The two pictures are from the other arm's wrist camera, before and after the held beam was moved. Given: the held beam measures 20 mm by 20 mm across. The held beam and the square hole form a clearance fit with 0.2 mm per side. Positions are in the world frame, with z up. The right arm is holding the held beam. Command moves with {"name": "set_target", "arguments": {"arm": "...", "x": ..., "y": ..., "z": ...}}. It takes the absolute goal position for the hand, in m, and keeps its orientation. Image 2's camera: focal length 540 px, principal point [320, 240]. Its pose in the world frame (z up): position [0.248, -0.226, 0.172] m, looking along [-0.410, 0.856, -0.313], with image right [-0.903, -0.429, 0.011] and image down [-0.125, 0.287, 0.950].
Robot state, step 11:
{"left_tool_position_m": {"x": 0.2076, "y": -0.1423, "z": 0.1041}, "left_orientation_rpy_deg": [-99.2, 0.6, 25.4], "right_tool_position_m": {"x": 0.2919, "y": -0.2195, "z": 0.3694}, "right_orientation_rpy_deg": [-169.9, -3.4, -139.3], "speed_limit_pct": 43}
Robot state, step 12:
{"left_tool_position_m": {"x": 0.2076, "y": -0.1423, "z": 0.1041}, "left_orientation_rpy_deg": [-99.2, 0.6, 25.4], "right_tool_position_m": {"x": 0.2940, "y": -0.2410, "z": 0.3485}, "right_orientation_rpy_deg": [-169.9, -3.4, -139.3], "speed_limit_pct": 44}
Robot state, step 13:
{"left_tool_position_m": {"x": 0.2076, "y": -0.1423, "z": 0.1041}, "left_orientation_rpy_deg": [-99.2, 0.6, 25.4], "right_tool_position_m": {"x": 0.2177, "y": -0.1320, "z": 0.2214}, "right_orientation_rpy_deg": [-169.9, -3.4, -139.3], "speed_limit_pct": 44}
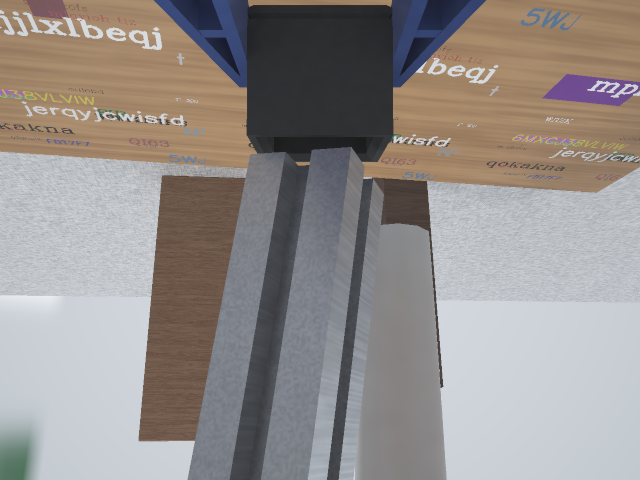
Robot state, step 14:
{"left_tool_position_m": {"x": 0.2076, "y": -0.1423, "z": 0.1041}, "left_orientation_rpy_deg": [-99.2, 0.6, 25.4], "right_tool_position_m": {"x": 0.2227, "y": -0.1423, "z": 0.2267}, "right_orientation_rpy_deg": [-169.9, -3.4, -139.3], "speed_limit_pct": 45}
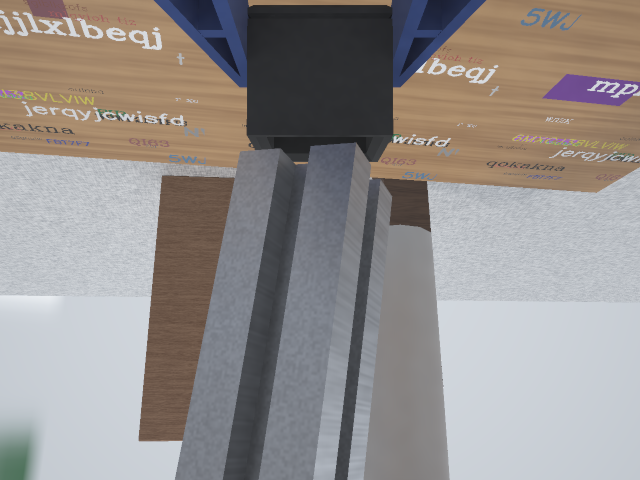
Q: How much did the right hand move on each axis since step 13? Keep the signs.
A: {"x": 0.0050, "y": -0.0103, "z": 0.0053}
